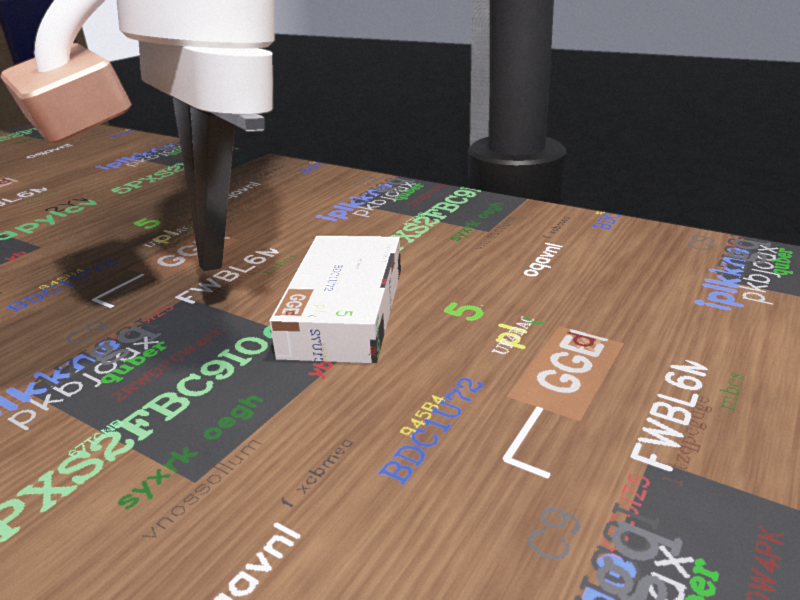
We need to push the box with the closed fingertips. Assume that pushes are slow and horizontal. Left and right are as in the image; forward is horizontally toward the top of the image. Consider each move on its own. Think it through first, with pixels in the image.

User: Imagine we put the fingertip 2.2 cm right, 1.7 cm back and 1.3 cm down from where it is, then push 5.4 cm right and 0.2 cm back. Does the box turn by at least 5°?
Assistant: Center of mass: [343, 292]
Path: [247, 301] to [340, 300]
Looking along the push, its line passes 2.3 cm right of the center of mass.
Pushing on the right turns it counterclockwise.
Answer: Yes.

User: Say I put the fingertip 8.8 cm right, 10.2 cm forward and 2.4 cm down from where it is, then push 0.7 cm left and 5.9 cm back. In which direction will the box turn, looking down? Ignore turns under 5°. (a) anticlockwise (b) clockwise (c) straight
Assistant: Center of mass: [343, 292]
Path: [370, 228] to [356, 265]
The line of the push goes through the center of mass.
That leaves almost no lever to turn it.
Answer: c

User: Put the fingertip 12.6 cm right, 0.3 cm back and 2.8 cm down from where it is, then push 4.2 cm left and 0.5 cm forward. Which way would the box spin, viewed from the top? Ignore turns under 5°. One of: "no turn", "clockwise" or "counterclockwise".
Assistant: Center of mass: [343, 292]
Path: [428, 305] to [358, 303]
Looking along the push, its line passes 0.1 cm left of the center of mass.
That leaves almost no lever to turn it.
Answer: no turn

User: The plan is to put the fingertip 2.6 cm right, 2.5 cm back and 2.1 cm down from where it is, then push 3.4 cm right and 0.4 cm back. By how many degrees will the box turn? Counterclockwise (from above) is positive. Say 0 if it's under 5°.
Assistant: Center of mass: [343, 292]
Path: [252, 320] to [312, 322]
Looking along the push, its line passes 3.5 cm right of the center of mass.
Pushing on the right turns it counterclockwise.
Answer: 21

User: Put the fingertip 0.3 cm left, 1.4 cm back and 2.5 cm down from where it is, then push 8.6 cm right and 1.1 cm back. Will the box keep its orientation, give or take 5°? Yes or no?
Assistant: Center of mass: [343, 292]
Path: [207, 318] to [354, 322]
Looking along the push, its line passes 2.8 cm right of the center of mass.
Pushing on the right turns it counterclockwise.
Answer: No

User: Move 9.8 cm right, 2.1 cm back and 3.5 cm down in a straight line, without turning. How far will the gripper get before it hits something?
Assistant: Path of the gripper's tip: [211, 268] to [381, 333]
Height above the table: 3.4 cm to -0.1 cm
After 4.2 cm, a finger hits the box at [289, 285].
Answer: About 4.2 cm
